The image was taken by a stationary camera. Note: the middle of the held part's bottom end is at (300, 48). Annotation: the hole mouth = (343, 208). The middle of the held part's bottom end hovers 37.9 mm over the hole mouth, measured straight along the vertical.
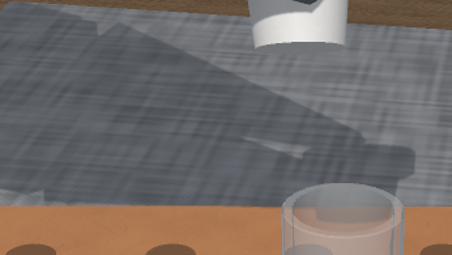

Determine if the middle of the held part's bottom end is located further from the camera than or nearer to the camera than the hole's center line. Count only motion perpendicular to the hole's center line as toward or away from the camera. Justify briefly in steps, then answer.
Lower end at (300, 48), hole at (343, 208)
Gap along the axis ≈ 37.9 mm
Pushed straight in, it lands at (302, 200)
Its miss has a component of 7.6 px further from the camera
Scale that way ≈ 1.86 px/mm
Offset = 7.6 / 1.86 = 4.1 mm
So: further
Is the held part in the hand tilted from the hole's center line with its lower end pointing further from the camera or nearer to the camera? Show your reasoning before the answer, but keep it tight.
If it were straight, the held part would be seen about 70° from end-on
It's seen about 98° from end-on
Its top leans 98 - 70 = 28° further from the camera, so its lower end points nearer to the camera
So: nearer
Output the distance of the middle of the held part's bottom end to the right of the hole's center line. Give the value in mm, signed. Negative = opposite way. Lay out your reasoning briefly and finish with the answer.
Lower end at (300, 48), hole at (343, 208)
Gap along the axis ≈ 37.9 mm
Pushed straight in, it lands at (302, 200)
Its miss has a component of 41.1 px to the left
Scale that way ≈ 4.22 px/mm
Offset = 41.1 / 4.22 = 9.7 mm
So: -9.7
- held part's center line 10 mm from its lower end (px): (298, 3)
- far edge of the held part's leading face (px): (302, 54)
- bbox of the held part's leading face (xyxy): [255, 41, 345, 54]
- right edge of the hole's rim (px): (394, 208)
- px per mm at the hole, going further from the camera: 1.9
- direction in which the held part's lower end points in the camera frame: [0.04, 1.00, 0.07]
